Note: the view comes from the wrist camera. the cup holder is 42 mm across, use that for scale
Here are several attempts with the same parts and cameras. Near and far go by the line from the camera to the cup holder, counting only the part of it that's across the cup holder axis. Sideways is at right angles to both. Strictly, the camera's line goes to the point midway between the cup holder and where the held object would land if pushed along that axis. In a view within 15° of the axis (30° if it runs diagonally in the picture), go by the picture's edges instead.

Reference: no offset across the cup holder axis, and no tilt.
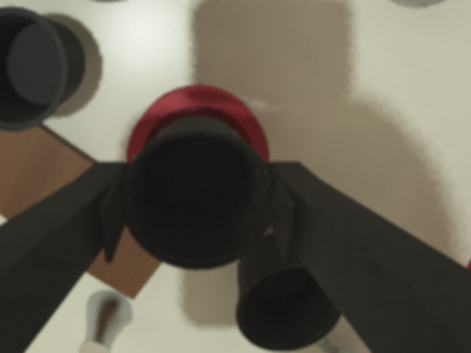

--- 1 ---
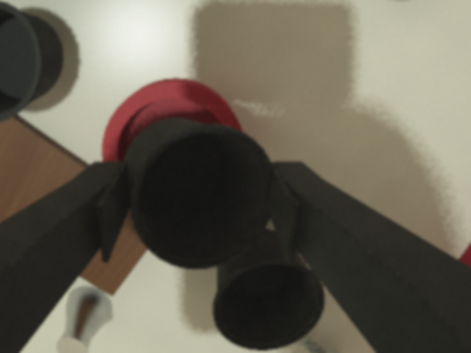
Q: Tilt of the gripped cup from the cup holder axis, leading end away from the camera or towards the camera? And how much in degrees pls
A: away, 4.7 degrees
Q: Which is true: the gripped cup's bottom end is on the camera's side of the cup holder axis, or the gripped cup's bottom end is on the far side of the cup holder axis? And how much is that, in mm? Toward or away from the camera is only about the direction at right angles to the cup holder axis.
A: far side, 3 mm
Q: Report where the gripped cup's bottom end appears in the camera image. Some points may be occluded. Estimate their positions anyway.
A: (174,168)
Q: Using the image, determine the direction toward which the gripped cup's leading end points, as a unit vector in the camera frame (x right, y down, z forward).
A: [-0.32, -0.11, 0.94]

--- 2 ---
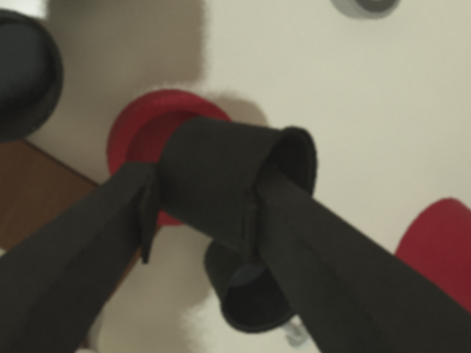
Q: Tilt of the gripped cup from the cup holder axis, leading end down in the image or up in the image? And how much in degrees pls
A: up, 2.8 degrees
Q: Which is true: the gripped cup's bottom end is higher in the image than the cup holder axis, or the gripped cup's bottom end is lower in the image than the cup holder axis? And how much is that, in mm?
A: higher, 4 mm
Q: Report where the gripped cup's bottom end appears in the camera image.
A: (193,168)
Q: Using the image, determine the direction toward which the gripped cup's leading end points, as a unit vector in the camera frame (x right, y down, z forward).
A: [-0.75, -0.16, 0.64]

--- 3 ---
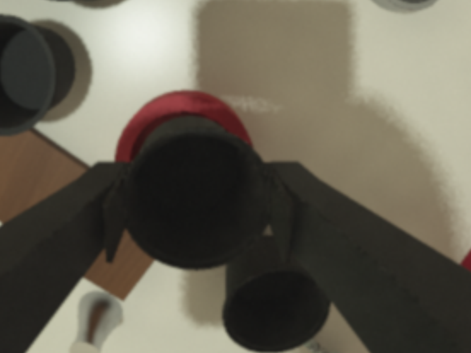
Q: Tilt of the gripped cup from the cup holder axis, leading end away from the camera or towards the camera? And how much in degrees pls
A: 0.0 degrees
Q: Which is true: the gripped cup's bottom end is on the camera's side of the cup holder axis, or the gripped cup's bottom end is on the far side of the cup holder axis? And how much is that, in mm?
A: camera's side, 3 mm
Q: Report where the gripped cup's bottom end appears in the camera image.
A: (189,166)
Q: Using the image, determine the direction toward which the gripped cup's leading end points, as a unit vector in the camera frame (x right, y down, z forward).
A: [-0.09, -0.15, 0.99]

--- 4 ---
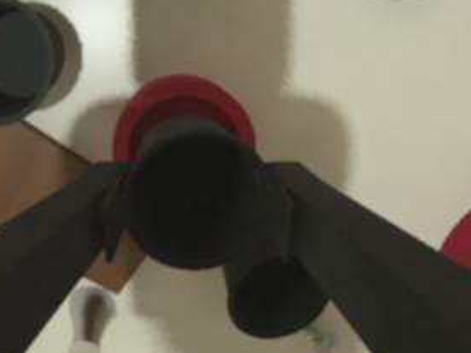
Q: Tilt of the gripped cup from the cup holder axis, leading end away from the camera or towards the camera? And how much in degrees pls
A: 0.0 degrees
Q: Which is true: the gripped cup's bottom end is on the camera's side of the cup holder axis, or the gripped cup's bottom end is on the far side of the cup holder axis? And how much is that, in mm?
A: far side, 3 mm
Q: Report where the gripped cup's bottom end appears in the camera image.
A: (186,165)
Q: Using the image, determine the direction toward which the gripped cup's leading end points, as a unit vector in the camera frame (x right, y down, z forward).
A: [-0.12, -0.17, 0.98]

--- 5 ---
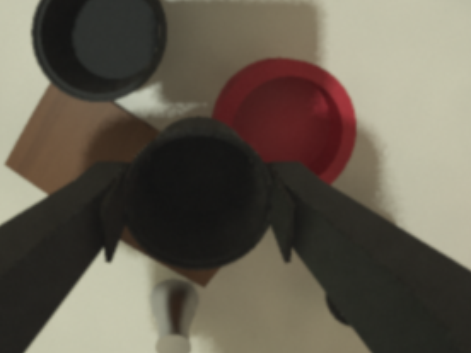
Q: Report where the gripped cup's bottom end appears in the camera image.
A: (197,166)
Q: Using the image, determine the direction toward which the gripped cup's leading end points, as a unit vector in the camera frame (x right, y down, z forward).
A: [0.00, -0.14, 0.99]

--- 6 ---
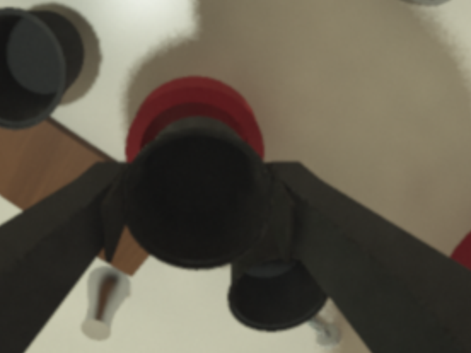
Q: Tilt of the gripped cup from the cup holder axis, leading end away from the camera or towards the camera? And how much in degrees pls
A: away, 7.4 degrees
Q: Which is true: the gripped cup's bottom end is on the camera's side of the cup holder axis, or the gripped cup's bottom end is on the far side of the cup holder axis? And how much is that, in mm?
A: 0 mm
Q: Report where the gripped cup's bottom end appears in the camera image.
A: (197,166)
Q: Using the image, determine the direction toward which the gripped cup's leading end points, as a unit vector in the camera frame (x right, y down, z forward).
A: [0.00, -0.14, 0.99]

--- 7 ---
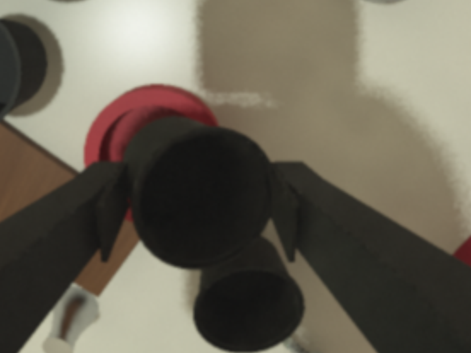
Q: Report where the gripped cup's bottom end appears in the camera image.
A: (172,166)
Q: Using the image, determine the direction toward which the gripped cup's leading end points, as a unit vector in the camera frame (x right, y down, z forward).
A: [-0.33, -0.15, 0.93]
